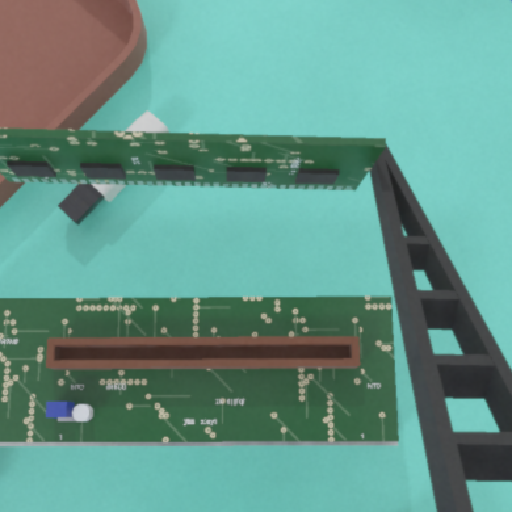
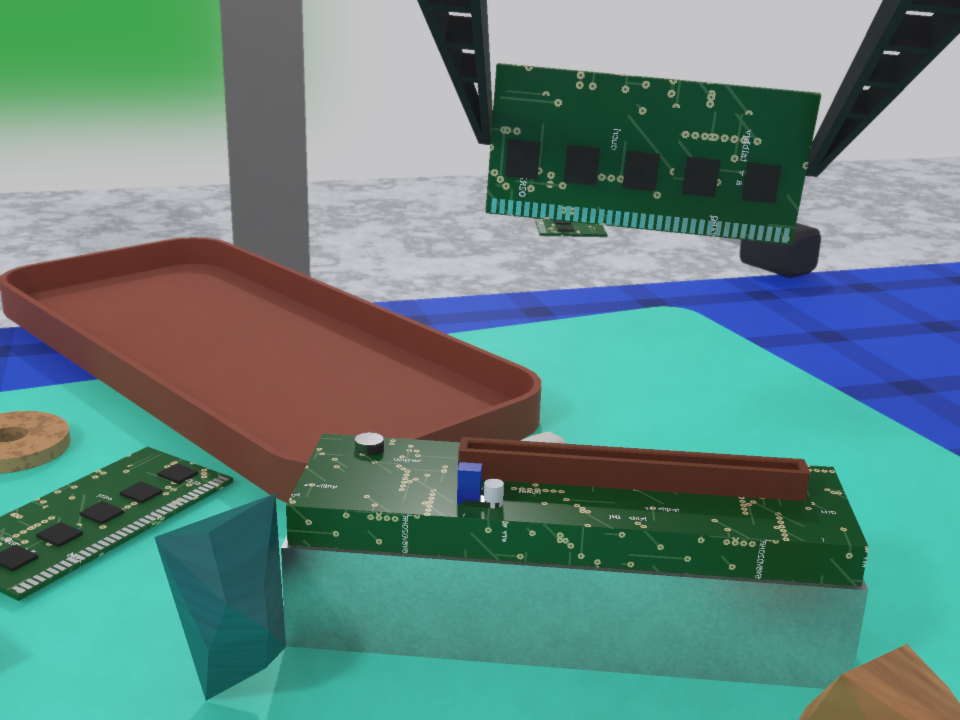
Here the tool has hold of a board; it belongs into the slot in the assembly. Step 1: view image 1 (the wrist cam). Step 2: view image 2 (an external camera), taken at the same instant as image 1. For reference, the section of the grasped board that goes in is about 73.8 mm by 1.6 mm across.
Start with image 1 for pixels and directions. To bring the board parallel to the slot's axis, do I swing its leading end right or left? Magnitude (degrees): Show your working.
Leading end at (183, 182)
30 mm back along its center line: (175, 145)
If it were straight, that would be at (167, 136)
The difference has a component of 7.7 px right
At about 5.56 px/mm, that's 7.7 / 5.56 = 1.4 mm
Its back end leans asin(1.4 / 30) = 3° that way, so its leading end points left
So: 3° right
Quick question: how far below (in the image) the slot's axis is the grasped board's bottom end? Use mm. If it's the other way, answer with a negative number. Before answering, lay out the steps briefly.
Leading end at (183, 182), slot at (202, 352)
Gap along the axis ≈ 45.2 mm
Pushed straight in, it lands at (199, 229)
Its miss has a component of 122.1 px up in the image
Scale that way ≈ 3.84 px/mm
Offset = 122.1 / 3.84 = 31.8 mm
So: -31.8
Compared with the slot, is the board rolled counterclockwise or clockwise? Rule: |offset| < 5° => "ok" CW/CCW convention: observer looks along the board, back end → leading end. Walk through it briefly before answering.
Across its leading end, its midline runs from (17, 178) to (348, 187)
Matched to the slot, that would run from (16, 182) to (348, 183)
So it's rolled about 1° clockwise
So: ok
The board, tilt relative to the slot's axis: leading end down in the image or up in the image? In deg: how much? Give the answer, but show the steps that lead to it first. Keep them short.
Leading end at (183, 182)
30 mm back along its center line: (175, 145)
If it were straight, that would be at (167, 136)
The difference has a component of 8.6 px down in the image
At about 5.28 px/mm, that's 8.6 / 5.28 = 1.6 mm
Its back end leans asin(1.6 / 30) = 3° that way, so its leading end points up in the image
So: 3° up
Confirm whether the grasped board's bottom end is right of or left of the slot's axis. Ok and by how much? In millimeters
1.3 mm left
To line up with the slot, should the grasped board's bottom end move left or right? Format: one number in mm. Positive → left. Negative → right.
-1.3
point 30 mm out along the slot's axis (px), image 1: (192, 340)
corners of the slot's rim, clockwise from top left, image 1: (54, 345), (351, 344), (352, 358), (53, 359)
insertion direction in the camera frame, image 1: [0.02, 0.29, 0.96]
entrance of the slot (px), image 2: (631, 454)
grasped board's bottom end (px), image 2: (637, 228)
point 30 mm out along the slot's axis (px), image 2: (642, 332)
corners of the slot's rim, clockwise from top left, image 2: (468, 440), (797, 462), (800, 469), (467, 447)
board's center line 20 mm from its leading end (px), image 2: (647, 146)
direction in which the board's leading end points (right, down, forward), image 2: [-0.07, 0.90, 0.43]
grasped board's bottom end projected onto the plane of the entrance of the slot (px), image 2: (622, 399)
